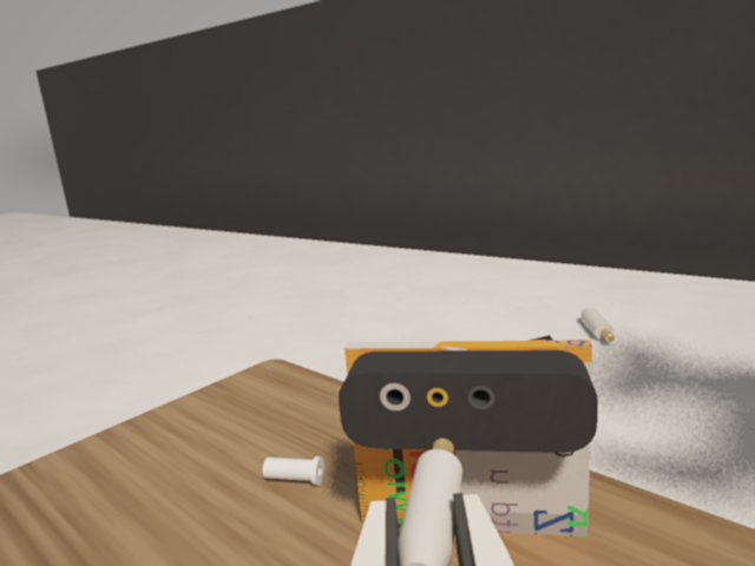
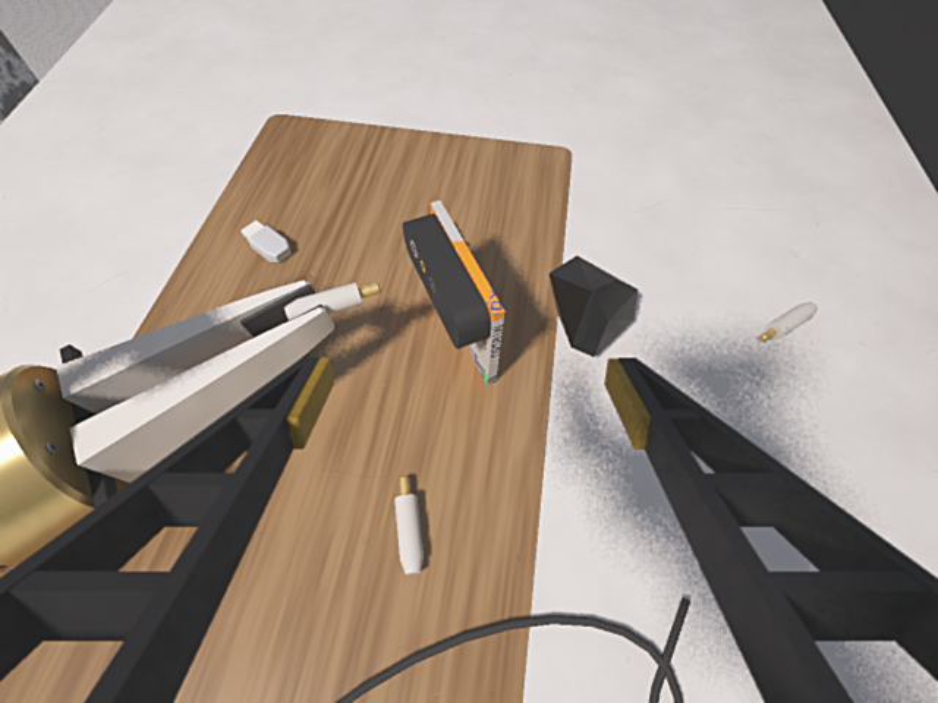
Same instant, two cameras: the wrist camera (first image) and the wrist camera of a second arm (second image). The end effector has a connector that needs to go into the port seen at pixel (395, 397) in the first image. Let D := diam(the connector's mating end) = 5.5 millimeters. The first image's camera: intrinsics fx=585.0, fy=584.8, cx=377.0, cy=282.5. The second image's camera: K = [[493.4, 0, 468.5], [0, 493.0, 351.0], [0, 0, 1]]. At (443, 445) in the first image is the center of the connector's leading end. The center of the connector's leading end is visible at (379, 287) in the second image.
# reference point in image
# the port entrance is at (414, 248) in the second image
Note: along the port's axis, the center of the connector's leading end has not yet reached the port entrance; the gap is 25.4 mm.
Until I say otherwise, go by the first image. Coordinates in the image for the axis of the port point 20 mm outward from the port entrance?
(385, 430)

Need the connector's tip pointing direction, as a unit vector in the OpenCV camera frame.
[0.21, -0.29, 0.94]

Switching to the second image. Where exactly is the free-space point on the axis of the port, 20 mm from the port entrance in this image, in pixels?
(378, 259)

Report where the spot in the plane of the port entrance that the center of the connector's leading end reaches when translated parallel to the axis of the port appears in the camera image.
(425, 272)

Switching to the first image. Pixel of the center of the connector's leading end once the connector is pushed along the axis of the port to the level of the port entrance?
(448, 401)

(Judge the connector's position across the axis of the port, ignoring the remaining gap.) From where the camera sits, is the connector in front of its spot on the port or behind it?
in front

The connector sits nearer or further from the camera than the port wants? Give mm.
Nearer, 3 mm.

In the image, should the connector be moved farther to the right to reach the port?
No

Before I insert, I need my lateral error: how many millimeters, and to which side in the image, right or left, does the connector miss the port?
17 mm, right

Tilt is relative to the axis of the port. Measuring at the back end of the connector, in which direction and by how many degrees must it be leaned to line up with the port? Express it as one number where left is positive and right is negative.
-2°

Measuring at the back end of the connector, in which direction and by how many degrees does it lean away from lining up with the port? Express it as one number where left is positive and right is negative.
+2°

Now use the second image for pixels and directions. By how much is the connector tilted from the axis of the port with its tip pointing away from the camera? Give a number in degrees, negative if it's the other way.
-1

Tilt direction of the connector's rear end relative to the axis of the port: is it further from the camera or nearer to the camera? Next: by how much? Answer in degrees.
Further, 1°

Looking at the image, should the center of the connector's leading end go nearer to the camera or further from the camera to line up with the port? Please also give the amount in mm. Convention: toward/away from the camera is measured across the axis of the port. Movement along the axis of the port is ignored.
Further, 10 mm
